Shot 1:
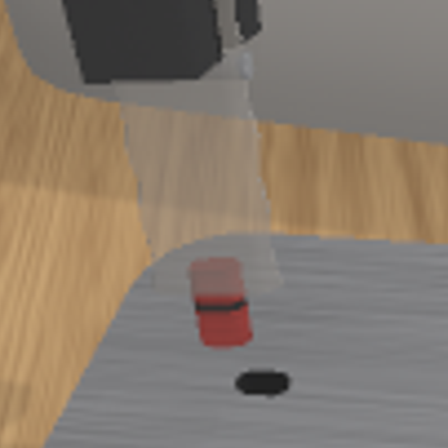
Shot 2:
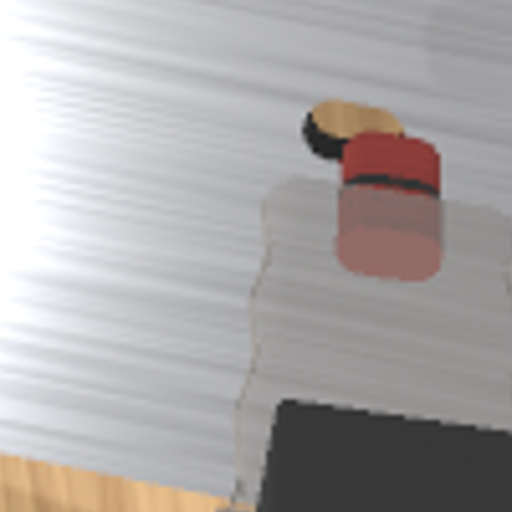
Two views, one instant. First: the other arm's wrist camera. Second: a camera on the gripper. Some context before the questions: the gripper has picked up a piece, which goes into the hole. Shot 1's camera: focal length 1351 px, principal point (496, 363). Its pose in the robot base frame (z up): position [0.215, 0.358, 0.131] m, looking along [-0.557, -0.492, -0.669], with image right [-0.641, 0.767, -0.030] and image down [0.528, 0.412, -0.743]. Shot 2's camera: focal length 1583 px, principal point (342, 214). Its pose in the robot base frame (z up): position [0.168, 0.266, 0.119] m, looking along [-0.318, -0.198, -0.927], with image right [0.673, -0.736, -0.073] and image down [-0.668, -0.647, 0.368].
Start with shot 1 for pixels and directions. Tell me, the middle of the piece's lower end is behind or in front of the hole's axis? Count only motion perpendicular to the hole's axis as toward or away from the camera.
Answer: In front

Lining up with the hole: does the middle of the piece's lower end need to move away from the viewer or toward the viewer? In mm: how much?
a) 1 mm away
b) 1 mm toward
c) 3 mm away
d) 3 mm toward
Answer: a

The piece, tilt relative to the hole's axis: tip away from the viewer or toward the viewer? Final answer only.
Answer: Toward

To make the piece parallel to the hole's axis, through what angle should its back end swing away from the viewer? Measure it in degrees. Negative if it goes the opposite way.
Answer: -16

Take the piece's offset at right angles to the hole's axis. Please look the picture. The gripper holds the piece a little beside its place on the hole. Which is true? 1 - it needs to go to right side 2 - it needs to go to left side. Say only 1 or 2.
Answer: 1

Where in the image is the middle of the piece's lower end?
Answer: (227, 340)

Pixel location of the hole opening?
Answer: (263, 382)

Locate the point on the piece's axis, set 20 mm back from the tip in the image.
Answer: (201, 194)

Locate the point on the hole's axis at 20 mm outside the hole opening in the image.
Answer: (239, 266)

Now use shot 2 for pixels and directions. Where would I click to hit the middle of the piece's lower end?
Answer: (391, 156)

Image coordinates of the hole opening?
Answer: (354, 134)

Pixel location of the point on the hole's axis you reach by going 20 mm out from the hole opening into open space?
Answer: (332, 237)

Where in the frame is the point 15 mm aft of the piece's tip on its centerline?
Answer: (387, 298)

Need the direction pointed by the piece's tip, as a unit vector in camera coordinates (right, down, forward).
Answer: [0.04, -0.61, 0.79]

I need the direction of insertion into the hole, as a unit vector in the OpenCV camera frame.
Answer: [0.07, -0.37, 0.93]

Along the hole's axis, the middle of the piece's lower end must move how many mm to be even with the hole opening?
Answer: 9 mm

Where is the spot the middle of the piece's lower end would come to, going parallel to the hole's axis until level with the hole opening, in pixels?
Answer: (397, 115)

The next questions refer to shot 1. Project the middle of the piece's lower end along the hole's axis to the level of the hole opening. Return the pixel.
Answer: (238, 392)

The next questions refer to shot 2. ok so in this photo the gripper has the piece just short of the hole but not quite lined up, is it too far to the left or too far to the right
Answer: too far to the right

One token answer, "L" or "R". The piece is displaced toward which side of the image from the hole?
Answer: R
